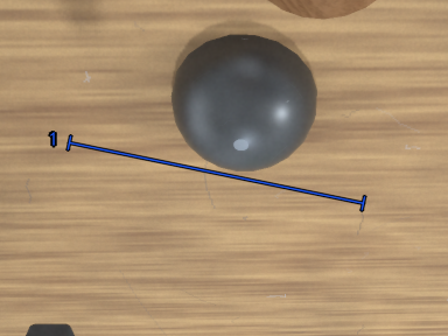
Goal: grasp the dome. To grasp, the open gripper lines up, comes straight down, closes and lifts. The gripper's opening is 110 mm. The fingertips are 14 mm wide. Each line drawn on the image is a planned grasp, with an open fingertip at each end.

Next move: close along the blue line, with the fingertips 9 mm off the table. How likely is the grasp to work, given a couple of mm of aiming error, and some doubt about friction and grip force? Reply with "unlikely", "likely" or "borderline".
unlikely
